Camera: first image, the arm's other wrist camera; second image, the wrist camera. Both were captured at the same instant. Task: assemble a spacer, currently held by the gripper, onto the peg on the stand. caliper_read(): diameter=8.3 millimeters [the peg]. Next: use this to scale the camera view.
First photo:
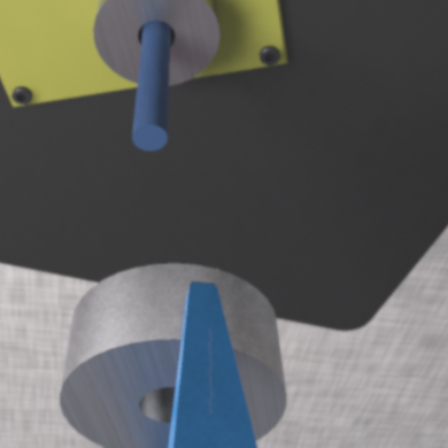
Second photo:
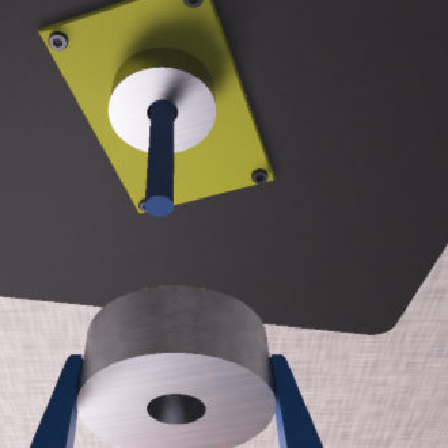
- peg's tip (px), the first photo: (149, 137)
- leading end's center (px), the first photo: (174, 328)
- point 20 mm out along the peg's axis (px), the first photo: (145, 202)
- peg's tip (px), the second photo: (159, 206)
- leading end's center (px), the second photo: (176, 341)
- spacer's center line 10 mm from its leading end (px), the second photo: (176, 390)
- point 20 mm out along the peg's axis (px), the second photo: (157, 265)
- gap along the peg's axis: 44.6 mm
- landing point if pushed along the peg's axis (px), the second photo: (176, 188)
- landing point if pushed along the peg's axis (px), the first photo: (176, 156)

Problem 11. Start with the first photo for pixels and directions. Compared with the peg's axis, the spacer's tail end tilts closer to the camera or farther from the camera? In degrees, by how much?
0°

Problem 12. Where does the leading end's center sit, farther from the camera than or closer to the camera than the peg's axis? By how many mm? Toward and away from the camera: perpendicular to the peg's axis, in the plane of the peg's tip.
farther, 5.6 mm

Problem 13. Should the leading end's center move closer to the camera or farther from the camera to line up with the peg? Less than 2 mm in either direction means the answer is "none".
closer

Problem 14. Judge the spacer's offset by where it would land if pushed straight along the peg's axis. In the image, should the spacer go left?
Yes

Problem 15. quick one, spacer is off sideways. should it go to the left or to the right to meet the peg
to the left

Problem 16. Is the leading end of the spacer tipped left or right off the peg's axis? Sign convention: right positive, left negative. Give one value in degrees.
0

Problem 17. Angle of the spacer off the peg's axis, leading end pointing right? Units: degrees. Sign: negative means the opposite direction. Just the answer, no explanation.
0

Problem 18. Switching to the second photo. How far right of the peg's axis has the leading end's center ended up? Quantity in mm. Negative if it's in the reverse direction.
4.8

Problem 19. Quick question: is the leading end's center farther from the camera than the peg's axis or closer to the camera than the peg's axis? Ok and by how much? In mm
closer, 7.2 mm
